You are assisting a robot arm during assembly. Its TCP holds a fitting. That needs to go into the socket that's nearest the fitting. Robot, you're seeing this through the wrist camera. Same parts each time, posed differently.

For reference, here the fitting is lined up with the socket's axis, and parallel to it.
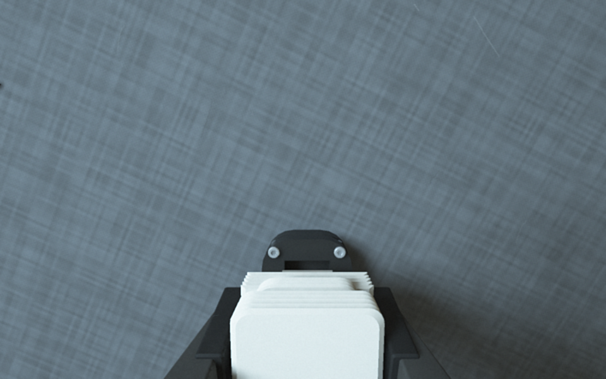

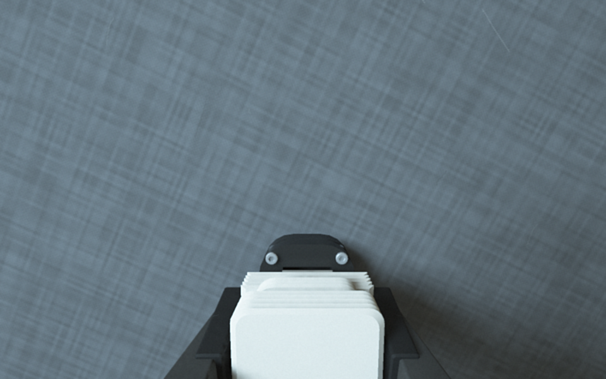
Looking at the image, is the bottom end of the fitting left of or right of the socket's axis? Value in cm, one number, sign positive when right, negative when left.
0.00
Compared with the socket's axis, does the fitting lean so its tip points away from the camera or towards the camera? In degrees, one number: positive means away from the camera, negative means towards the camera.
0
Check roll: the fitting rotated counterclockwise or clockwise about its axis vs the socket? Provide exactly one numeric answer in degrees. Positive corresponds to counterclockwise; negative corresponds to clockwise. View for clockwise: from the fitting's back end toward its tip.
0
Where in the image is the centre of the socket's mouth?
(307, 282)
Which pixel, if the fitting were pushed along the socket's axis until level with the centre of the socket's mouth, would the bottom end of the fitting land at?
(307, 282)
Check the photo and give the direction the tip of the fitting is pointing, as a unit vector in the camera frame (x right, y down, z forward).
[0.00, -0.13, 0.99]

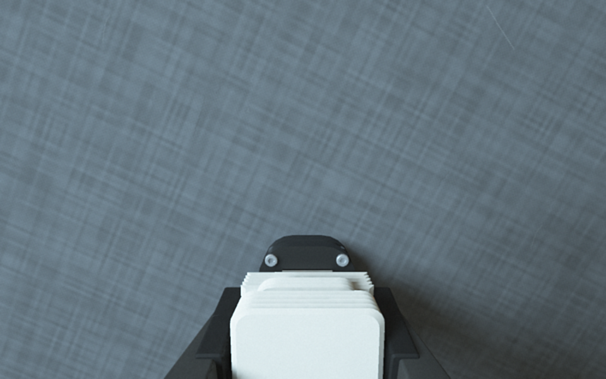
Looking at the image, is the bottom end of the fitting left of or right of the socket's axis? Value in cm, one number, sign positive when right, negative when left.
-0.01
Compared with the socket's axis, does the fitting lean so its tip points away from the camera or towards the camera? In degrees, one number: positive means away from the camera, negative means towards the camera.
0
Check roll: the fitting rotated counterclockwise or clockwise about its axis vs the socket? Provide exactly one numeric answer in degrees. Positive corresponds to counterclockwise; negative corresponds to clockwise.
0
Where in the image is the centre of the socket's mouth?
(307, 284)
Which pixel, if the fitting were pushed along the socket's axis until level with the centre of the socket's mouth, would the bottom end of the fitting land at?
(307, 284)
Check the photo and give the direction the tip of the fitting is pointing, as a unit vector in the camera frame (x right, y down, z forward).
[0.00, -0.13, 0.99]

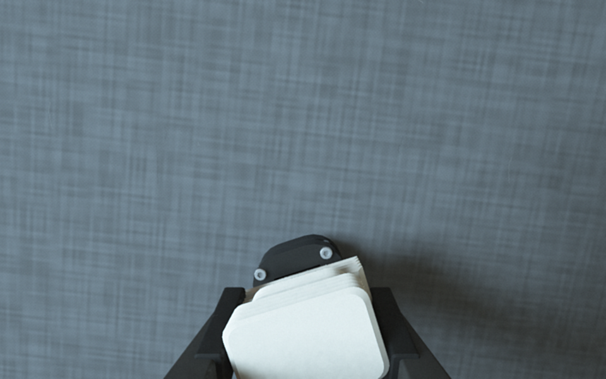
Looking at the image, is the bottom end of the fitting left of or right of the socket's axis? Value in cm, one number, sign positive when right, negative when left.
0.23
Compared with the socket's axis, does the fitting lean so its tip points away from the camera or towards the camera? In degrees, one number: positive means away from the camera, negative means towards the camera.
1
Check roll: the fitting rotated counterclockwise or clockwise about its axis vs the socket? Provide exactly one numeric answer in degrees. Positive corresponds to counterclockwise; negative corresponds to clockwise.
-1
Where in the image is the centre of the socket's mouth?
(301, 286)
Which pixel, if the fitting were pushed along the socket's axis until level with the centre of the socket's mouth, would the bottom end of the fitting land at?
(307, 283)
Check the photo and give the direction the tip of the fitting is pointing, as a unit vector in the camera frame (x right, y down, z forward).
[0.01, -0.08, 1.00]

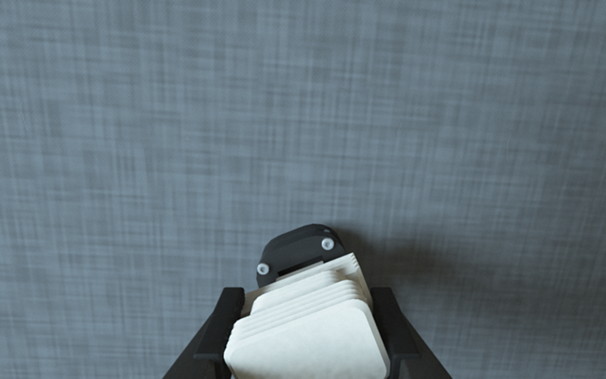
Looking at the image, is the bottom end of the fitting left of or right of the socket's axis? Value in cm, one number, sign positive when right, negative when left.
0.00
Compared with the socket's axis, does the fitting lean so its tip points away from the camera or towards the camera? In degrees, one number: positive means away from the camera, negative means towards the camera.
0
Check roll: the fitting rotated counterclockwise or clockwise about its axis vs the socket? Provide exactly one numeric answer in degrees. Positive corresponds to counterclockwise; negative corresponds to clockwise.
0
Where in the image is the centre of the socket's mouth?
(305, 276)
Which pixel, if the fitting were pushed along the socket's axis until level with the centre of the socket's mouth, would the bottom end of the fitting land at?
(305, 277)
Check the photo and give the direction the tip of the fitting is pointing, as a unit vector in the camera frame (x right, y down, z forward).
[-0.03, -0.20, 0.98]

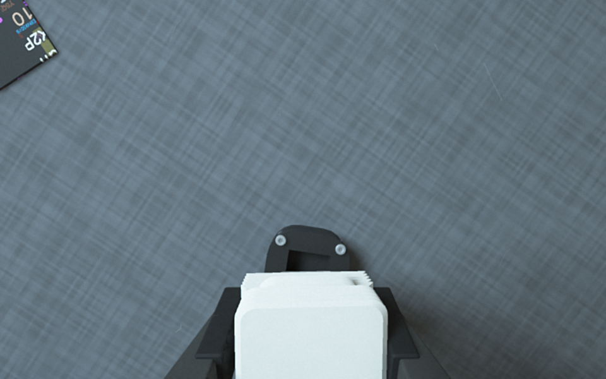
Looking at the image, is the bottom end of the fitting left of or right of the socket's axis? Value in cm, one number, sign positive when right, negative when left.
-0.12
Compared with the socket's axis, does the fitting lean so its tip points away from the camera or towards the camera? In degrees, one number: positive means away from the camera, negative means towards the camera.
-1
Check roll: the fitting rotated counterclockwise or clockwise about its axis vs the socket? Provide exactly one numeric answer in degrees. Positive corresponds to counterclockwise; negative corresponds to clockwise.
9
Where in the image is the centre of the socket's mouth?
(307, 266)
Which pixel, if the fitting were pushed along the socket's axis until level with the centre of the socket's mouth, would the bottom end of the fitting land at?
(305, 270)
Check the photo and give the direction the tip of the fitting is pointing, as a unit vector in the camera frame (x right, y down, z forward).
[-0.05, -0.07, 1.00]
